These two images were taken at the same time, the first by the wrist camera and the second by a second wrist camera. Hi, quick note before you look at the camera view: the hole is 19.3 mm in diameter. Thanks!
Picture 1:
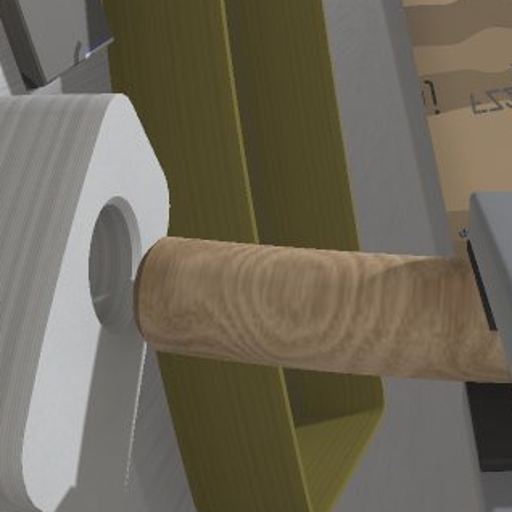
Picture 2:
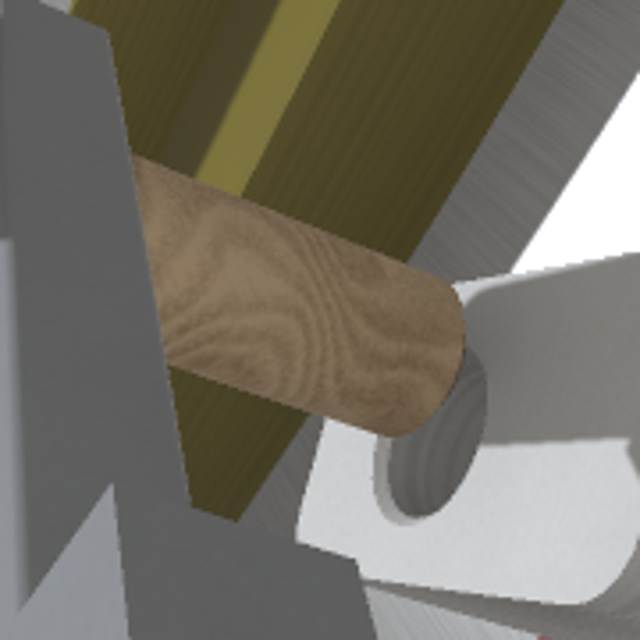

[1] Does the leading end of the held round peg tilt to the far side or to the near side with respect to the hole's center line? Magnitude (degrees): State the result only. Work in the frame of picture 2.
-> far side, 5°
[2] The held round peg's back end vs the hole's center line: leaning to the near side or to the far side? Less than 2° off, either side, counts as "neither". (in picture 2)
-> near side
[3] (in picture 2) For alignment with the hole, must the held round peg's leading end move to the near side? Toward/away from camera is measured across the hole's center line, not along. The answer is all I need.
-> yes
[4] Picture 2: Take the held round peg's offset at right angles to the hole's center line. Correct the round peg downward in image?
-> Yes
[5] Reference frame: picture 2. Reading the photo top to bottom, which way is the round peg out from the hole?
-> Toward the top
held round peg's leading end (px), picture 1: [152, 292]
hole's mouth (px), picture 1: [117, 265]
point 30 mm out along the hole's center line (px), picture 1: [303, 272]
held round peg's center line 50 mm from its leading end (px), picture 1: [459, 319]
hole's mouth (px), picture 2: [427, 434]
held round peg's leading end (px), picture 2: [422, 361]
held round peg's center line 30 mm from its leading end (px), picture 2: [204, 281]
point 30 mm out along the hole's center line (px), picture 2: [202, 353]
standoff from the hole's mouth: 3.7 mm
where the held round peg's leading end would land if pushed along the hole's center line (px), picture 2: [448, 370]
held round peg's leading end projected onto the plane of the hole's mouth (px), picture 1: [131, 291]
